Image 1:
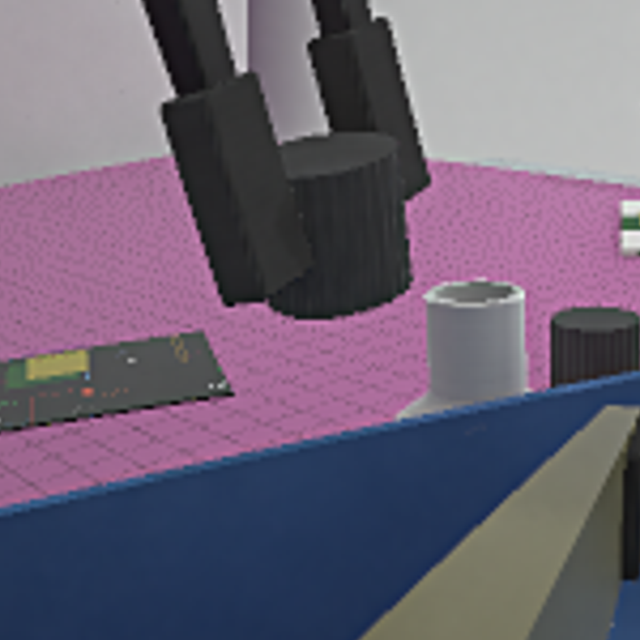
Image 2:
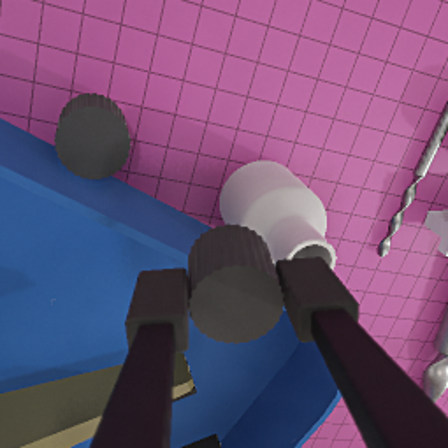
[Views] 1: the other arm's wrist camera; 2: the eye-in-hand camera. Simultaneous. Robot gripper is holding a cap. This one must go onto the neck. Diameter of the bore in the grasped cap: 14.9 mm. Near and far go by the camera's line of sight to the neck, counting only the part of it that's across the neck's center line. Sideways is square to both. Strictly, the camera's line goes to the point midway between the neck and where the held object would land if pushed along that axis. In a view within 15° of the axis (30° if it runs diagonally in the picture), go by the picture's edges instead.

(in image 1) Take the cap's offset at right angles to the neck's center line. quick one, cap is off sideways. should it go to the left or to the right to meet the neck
to the right

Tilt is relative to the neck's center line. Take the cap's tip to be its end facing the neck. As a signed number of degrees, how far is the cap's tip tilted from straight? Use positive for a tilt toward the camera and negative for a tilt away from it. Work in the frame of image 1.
-8.1°

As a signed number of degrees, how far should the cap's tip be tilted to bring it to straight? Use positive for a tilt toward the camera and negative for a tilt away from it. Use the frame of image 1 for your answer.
+8.1°

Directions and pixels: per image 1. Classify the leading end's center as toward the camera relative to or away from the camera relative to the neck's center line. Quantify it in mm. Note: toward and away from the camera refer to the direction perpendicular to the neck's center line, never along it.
Toward, 15.2 mm
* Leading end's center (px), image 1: (339, 288)
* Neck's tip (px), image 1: (474, 292)
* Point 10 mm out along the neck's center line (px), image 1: (473, 221)
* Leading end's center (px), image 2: (228, 261)
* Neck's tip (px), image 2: (310, 264)
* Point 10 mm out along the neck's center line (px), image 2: (326, 285)
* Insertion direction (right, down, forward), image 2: [-0.20, -0.46, 0.87]
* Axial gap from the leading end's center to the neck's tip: 5.2 mm
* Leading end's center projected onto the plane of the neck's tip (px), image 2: (223, 250)
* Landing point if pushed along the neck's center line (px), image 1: (341, 328)

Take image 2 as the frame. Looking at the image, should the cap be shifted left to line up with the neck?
No
